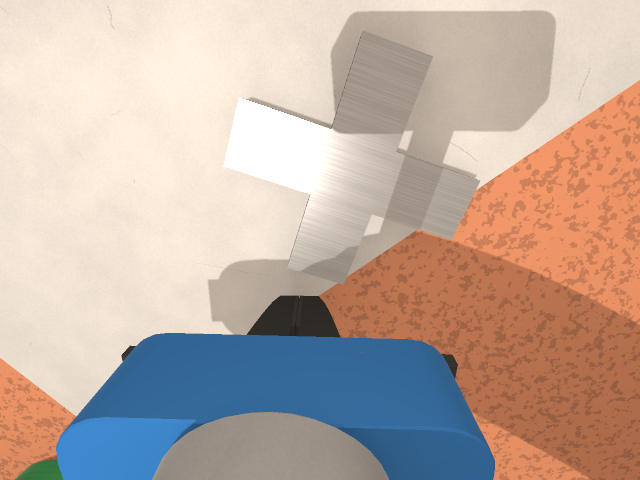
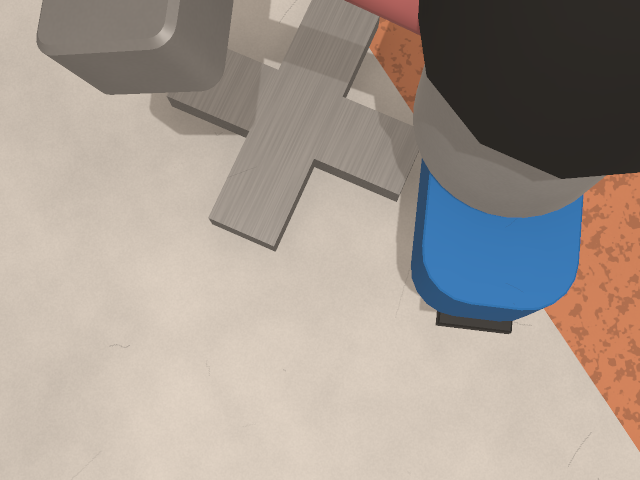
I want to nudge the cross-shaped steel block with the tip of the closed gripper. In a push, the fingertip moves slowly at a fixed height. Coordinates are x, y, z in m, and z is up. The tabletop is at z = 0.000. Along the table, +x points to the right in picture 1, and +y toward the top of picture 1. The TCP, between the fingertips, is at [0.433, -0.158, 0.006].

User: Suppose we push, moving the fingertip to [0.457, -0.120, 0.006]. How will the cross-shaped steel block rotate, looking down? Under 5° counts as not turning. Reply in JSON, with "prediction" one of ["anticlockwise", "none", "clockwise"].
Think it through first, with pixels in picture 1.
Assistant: The push goes from [299, 310] to [353, 234].
In picture 1, it goes mostly up.
The center of mass is at [351, 171].
The push's line passes right of the center of mass.
Pushing up, right of the center of mass, turns it counterclockwise.
Answer: {"prediction": "anticlockwise"}

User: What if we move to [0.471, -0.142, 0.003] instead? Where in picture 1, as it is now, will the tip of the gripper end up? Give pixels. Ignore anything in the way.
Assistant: [382, 277]

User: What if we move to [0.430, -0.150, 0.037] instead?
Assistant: [285, 335]
